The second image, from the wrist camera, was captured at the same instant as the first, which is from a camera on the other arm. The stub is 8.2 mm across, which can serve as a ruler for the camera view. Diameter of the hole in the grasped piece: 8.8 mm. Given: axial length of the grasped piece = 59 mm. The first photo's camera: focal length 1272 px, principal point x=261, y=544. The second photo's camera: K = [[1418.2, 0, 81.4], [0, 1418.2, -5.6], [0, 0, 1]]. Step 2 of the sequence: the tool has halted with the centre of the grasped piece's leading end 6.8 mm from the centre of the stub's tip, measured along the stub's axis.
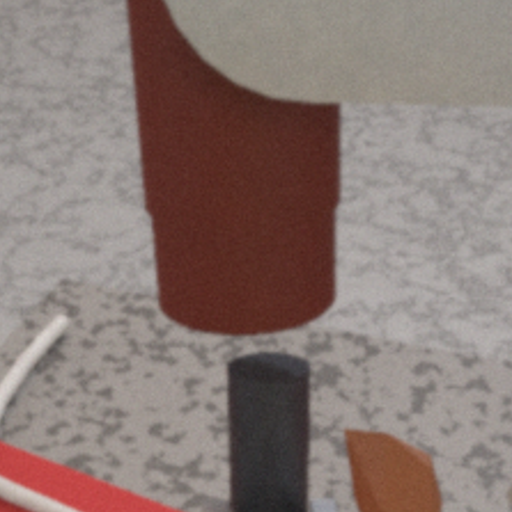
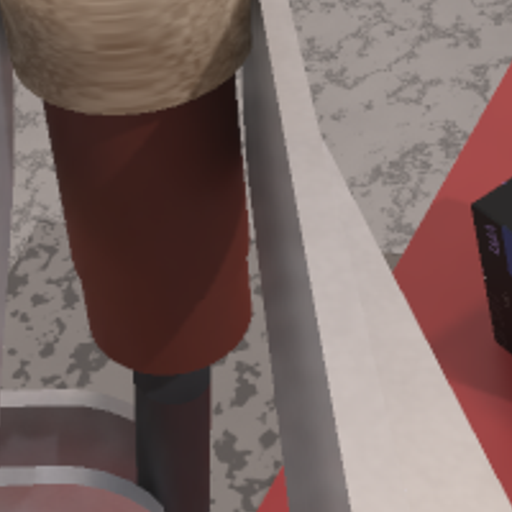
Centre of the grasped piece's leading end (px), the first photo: x=247, y=299
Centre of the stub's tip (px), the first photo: x=268, y=366
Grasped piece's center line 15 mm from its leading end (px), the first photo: x=240, y=142
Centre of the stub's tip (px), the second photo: x=172, y=373
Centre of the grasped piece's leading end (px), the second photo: x=170, y=313
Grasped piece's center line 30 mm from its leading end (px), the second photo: x=137, y=82
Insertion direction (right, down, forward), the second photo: [0.04, 0.82, 0.56]
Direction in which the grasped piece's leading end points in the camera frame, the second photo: [0.13, 0.83, 0.54]
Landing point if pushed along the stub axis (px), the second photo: x=170, y=358
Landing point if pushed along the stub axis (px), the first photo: x=248, y=367
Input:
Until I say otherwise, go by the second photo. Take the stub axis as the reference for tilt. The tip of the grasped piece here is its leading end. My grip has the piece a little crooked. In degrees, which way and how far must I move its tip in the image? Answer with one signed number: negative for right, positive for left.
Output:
5°
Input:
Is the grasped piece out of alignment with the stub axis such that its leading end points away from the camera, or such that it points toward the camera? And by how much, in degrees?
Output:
Toward, 1°
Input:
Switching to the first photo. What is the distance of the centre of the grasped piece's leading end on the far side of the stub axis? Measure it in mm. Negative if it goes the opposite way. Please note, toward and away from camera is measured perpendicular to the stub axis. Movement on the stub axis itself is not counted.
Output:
-0.2
